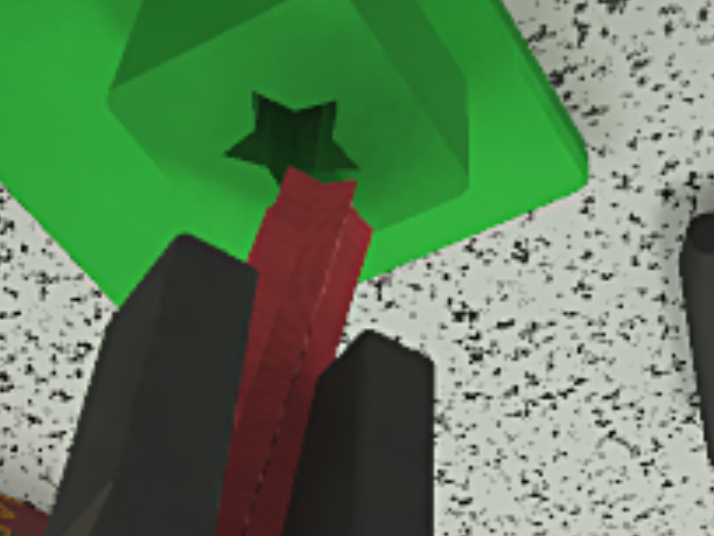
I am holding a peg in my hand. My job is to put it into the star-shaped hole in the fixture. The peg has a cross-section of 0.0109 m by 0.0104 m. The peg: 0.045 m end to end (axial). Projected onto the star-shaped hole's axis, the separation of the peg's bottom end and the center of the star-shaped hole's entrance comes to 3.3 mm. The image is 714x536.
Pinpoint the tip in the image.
[321, 206]

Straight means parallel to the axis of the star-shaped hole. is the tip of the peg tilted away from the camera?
no

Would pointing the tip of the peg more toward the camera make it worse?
Yes

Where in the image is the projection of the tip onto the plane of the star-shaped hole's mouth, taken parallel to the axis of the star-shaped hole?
[323, 186]

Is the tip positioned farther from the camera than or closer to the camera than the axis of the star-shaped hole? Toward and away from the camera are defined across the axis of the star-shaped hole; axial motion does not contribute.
farther

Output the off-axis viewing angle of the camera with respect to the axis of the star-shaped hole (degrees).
36

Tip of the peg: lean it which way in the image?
Left

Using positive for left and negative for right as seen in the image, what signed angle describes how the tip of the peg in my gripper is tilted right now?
-9°

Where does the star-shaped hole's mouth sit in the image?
[292, 143]

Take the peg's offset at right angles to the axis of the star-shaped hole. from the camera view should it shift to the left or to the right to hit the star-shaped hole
to the left

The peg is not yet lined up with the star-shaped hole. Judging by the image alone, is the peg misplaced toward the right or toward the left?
Toward the right
